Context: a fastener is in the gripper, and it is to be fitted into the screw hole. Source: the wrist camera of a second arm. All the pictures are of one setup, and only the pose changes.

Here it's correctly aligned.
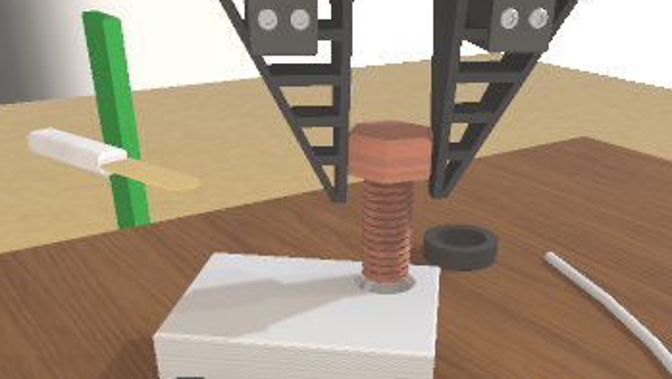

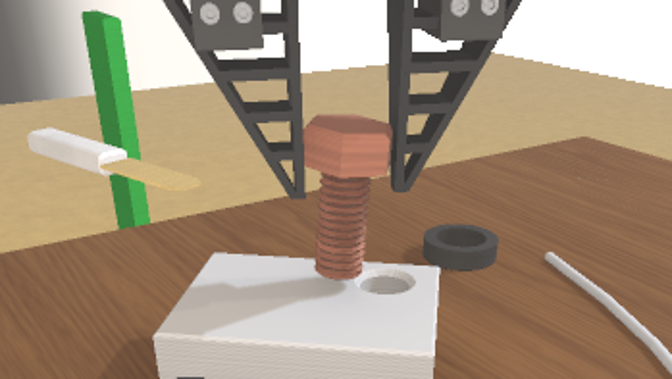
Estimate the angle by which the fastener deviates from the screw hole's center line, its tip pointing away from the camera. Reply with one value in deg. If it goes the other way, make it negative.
-1
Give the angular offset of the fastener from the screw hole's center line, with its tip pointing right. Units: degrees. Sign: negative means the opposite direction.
-4
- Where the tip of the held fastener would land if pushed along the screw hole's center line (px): [338, 284]
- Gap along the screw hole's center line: 5 mm

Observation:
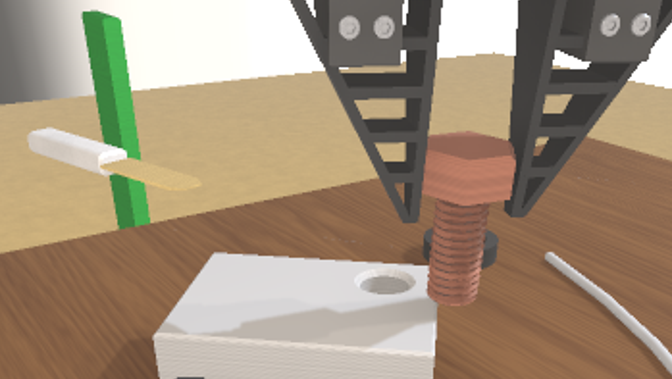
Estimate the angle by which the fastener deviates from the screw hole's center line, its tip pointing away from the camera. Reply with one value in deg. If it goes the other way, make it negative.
3
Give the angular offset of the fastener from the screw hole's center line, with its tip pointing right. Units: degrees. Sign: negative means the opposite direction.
-1
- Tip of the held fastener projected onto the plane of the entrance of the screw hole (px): [450, 305]
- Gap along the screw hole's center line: 4 mm

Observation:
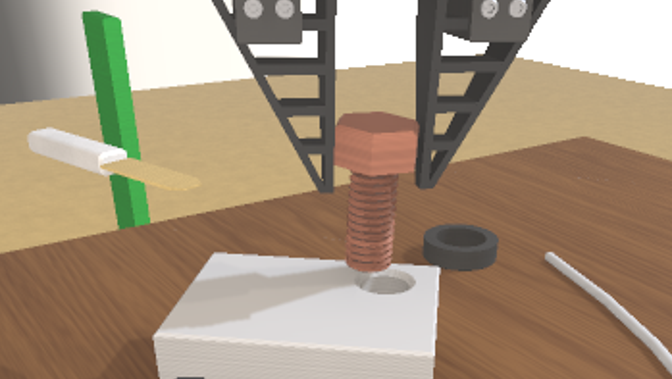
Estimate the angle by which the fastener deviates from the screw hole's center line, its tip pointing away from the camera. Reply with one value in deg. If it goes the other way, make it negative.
2
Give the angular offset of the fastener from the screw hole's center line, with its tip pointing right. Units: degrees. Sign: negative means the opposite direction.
-2
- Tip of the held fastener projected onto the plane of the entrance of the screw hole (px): [367, 272]
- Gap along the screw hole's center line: 4 mm

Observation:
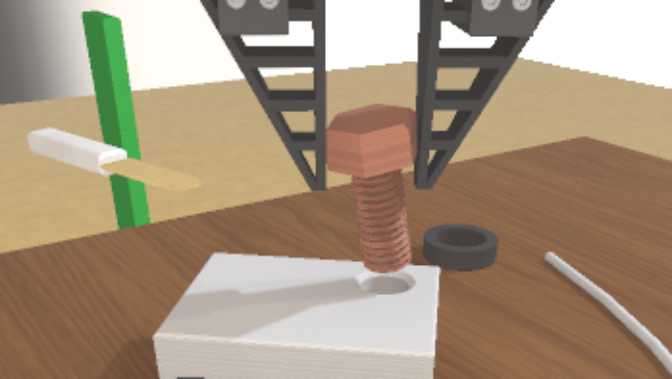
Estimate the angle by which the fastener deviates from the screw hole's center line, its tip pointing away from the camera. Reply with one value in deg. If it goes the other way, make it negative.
6
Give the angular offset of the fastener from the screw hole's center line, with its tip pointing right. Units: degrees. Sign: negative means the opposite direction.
9
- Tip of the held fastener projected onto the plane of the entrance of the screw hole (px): [386, 283]
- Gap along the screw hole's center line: 8 mm

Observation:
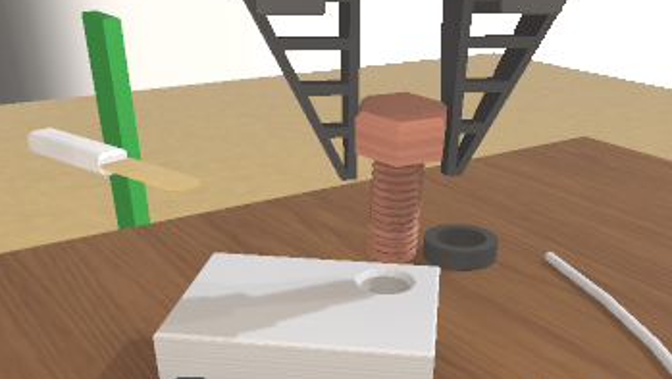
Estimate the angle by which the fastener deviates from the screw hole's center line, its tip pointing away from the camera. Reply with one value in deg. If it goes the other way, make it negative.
7
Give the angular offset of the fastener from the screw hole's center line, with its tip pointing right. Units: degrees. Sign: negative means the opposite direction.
-2
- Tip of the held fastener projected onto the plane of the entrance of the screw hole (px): [390, 284]
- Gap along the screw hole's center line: 11 mm

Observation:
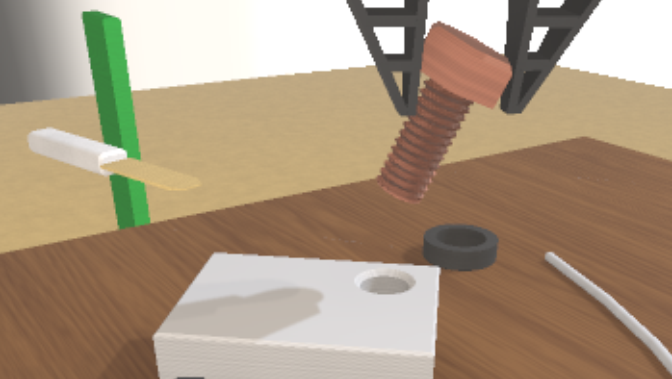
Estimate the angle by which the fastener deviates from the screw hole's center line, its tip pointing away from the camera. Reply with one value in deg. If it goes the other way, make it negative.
1
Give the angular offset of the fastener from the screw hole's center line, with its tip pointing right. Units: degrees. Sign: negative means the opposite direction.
-24
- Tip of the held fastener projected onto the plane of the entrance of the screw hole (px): [393, 283]
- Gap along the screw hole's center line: 31 mm

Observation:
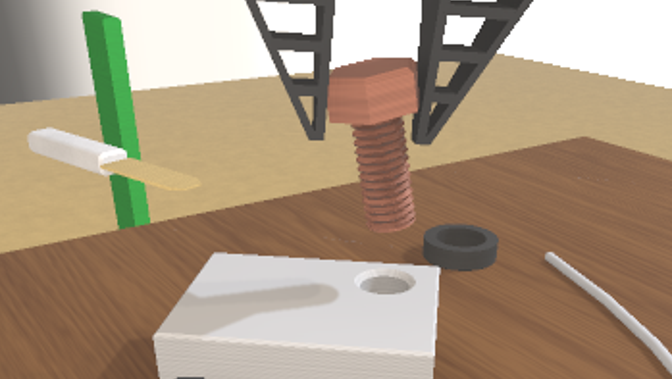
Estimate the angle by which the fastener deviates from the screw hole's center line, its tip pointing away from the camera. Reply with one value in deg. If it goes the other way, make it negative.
2
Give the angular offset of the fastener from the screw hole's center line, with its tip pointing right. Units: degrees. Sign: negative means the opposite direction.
10
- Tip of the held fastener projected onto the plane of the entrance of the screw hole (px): [388, 284]
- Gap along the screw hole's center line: 21 mm
